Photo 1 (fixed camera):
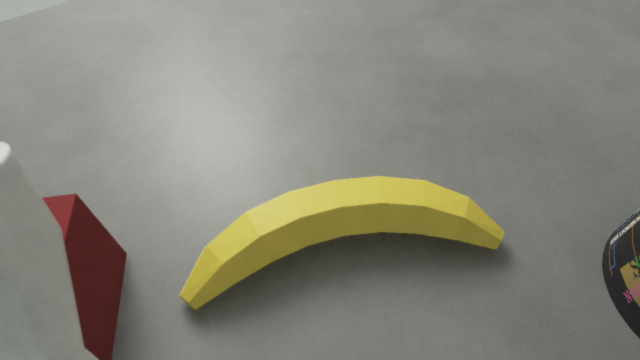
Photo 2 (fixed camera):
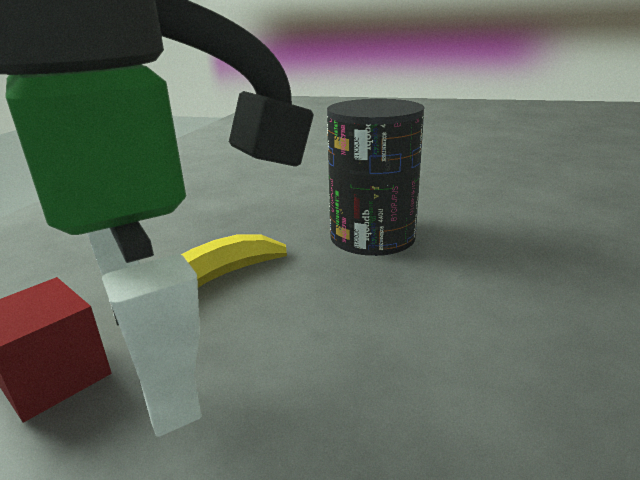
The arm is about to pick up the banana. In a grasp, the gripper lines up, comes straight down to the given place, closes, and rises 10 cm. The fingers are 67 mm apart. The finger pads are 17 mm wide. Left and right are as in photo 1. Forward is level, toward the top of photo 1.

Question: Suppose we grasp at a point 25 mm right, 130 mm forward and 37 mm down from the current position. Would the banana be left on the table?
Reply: Yes.
